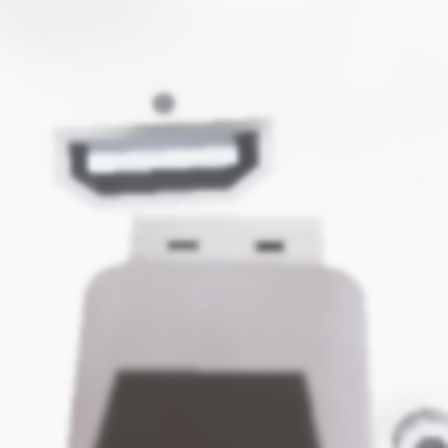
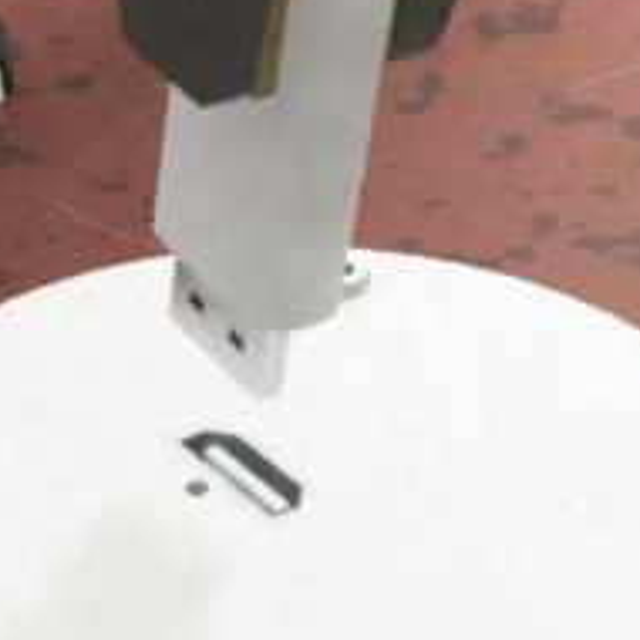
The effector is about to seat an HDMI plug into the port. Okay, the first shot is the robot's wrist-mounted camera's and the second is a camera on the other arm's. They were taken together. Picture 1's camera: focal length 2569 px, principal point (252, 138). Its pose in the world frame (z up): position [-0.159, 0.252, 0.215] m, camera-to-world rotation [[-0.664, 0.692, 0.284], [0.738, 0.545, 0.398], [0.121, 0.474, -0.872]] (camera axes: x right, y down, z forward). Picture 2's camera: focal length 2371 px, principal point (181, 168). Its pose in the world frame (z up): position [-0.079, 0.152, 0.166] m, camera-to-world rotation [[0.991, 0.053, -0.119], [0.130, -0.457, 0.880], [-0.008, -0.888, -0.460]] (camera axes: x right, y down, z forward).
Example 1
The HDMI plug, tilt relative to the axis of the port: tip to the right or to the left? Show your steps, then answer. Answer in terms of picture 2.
Tip at (231, 354)
20 mm back along its center line: (259, 163)
If it were straight, that would be at (231, 153)
The difference has a component of 28.1 px to the right
At about 11.85 px/mm, that's 28.1 / 11.85 = 2.4 mm
Its rear end leans asin(2.4 / 20) = 7° that way, so its tip points to the left
Answer: Left
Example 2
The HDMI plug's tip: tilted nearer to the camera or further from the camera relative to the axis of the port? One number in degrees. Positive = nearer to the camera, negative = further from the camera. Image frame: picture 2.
-4
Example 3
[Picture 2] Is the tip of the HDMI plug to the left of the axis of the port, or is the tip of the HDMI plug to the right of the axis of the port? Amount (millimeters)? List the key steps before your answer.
Tip at (231, 354), port at (246, 469)
Gap along the axis ≈ 9.9 mm
Pushed straight in, it lands at (231, 447)
Its miss has a component of 15.3 px to the left
Scale that way ≈ 11.14 px/mm
Offset = 15.3 / 11.14 = 1.4 mm
Answer: 1.4 mm left
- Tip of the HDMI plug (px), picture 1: (227, 238)
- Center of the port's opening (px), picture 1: (164, 164)
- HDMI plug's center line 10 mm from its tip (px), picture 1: (224, 318)
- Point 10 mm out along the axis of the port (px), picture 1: (177, 231)
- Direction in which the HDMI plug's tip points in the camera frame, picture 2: [-0.11, 0.85, 0.52]
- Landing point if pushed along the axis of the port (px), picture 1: (212, 172)
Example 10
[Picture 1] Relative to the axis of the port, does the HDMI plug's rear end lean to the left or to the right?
Left
